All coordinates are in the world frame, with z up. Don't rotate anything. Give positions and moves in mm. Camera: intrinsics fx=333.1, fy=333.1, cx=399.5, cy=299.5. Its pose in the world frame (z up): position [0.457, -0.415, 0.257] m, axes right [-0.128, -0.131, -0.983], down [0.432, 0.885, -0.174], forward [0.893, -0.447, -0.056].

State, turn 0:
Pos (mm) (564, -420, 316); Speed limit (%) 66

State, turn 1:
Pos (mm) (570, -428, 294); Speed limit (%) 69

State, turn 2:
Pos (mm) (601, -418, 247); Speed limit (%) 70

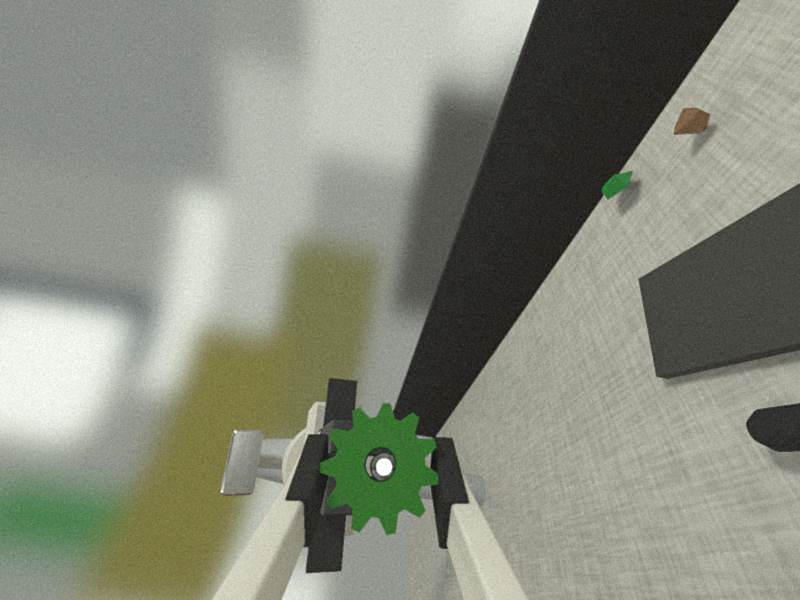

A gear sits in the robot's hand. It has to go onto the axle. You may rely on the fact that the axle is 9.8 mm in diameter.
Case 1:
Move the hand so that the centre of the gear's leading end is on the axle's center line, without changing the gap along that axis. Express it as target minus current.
(0, 1, -2)
